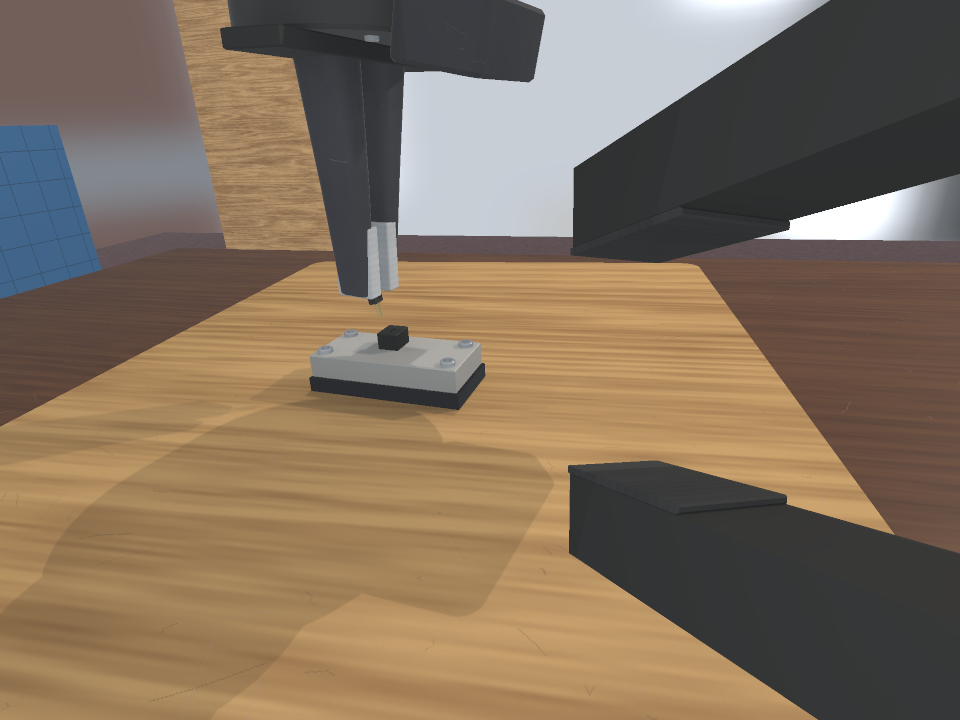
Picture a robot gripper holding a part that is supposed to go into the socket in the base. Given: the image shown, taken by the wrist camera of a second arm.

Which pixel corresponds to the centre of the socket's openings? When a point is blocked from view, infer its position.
x=392, y=329
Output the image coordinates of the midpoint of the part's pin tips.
x=380, y=316
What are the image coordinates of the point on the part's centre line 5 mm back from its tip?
x=377, y=306
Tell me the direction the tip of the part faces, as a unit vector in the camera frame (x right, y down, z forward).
[0.21, 0.91, 0.35]
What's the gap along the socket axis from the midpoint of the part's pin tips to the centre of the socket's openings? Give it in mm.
9.4 mm
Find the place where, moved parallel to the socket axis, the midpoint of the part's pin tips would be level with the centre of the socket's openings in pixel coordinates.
x=382, y=336
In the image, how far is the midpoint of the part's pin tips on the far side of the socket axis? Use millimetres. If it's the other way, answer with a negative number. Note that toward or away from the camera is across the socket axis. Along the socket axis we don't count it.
-7.7
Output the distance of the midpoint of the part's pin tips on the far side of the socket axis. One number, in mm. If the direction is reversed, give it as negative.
-7.7
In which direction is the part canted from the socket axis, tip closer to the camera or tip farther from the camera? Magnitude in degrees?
Can't tell exactly from this view: probably between 15° closer and 21° farther. A closer look or another angle would help.
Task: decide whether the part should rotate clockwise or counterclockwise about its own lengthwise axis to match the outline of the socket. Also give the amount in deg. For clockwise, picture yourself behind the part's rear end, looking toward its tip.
Hard to tell from this view: somewhere between 46° clockwise and 18° counterclockwise. I'd look again from closer, or from another side.
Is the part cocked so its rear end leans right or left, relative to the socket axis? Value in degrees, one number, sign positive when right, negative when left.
-9
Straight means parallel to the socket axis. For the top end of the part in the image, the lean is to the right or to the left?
left
